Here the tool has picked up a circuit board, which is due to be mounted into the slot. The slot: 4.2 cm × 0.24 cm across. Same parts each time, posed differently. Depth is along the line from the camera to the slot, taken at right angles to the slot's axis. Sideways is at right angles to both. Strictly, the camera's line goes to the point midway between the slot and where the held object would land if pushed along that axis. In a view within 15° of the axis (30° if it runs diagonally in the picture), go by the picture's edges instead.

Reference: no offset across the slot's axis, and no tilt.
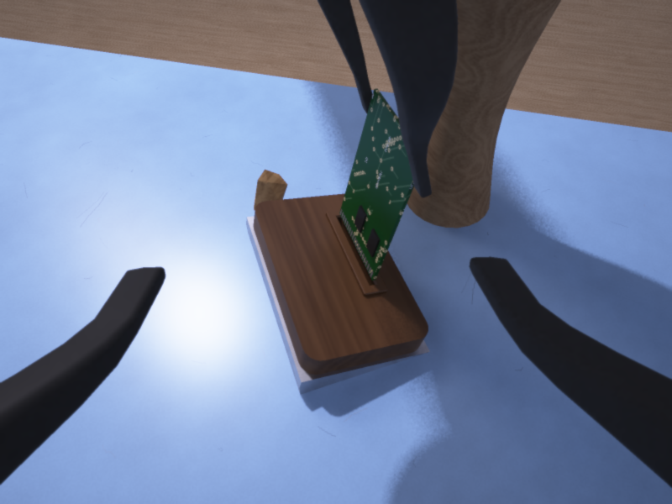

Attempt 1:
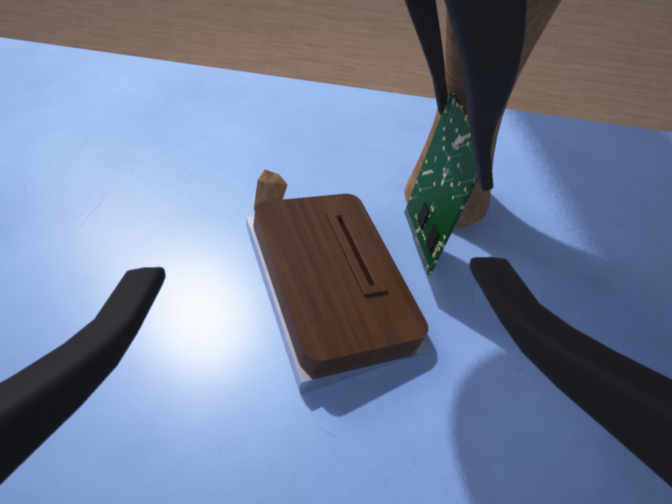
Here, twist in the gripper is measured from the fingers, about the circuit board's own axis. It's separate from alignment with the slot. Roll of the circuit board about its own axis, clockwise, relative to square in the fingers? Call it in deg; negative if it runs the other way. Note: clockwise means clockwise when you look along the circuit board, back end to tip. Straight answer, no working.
0
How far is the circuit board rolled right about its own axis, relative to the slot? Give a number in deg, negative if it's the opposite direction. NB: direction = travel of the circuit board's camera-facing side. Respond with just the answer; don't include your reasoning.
-11
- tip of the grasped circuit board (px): (416, 242)
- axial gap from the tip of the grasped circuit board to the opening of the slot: 2 mm

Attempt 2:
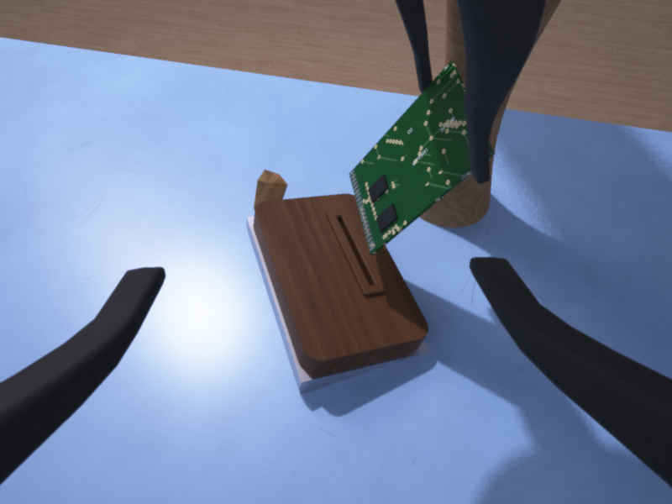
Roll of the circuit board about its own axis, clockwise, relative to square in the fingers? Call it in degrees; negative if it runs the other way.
-4
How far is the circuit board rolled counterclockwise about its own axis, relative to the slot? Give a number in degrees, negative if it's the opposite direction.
-4
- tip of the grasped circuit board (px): (360, 212)
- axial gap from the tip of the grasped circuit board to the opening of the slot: 20 mm

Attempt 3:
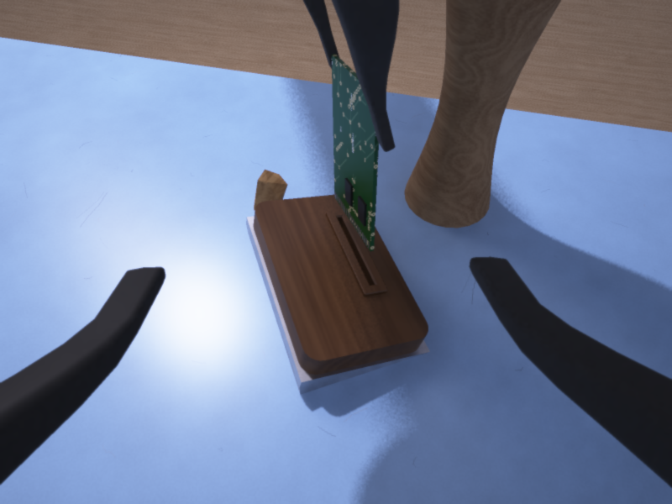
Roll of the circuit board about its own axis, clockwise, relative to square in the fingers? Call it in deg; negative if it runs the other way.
-1
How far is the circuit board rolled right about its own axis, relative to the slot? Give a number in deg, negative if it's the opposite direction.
0
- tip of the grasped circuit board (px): (352, 222)
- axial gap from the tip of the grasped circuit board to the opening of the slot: 13 mm

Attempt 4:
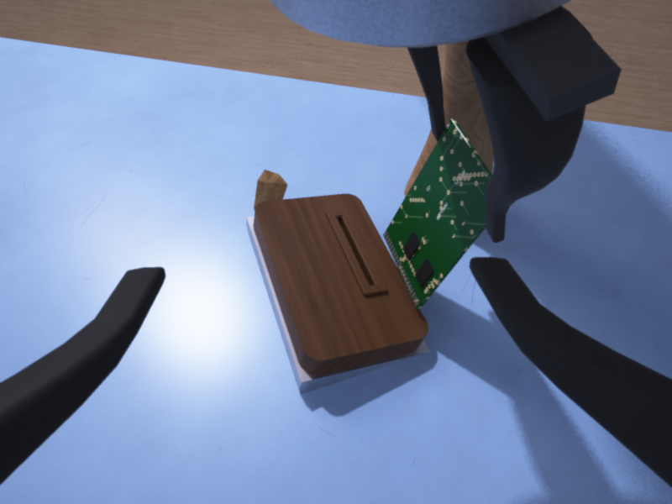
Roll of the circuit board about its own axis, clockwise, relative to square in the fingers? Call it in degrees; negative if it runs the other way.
1
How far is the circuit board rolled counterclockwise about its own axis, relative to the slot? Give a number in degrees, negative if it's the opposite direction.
-2
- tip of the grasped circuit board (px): (400, 270)
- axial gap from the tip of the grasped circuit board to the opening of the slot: 2 mm

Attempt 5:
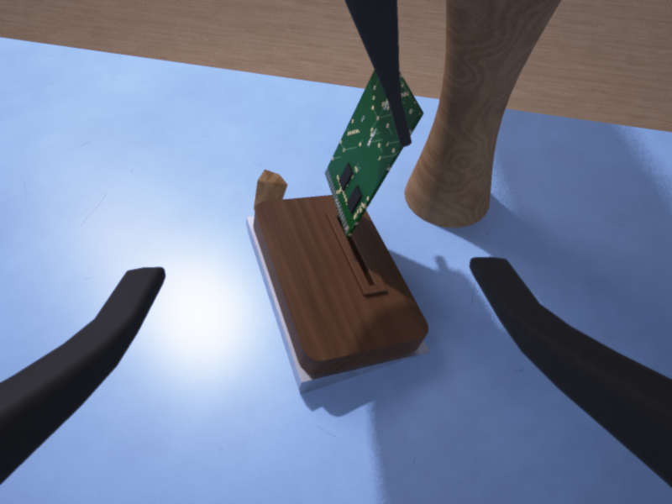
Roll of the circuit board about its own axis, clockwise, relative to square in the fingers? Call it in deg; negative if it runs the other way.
-11
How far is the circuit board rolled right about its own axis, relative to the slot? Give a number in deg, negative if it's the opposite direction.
-5
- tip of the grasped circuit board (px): (336, 203)
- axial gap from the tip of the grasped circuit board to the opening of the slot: 9 mm

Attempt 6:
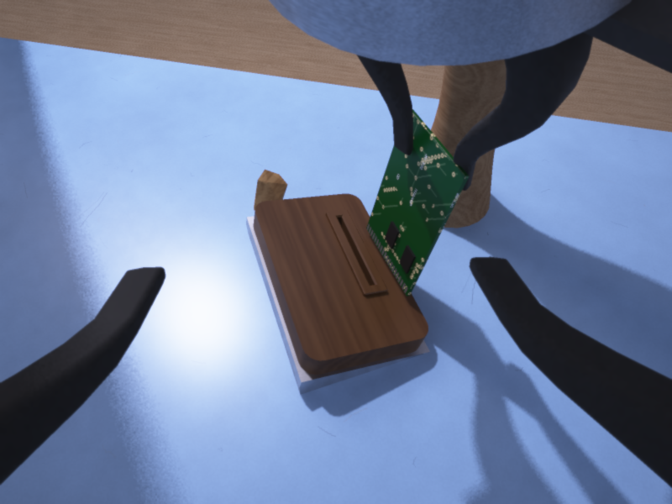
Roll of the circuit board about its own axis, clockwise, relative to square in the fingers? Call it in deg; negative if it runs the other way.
26
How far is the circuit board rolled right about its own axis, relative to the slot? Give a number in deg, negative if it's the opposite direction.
3
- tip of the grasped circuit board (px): (386, 260)
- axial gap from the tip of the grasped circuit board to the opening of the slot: 1 mm

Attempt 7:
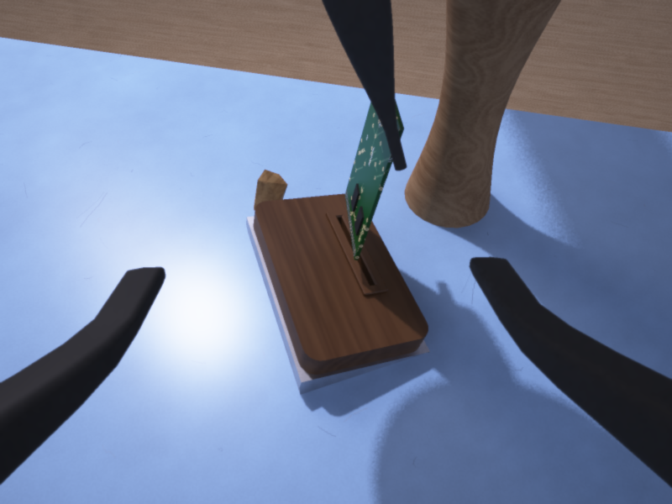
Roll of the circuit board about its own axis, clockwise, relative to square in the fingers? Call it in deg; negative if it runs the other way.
0
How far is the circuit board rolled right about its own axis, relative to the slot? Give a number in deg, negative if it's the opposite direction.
-15
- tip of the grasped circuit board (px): (350, 225)
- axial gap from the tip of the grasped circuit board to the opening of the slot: 9 mm
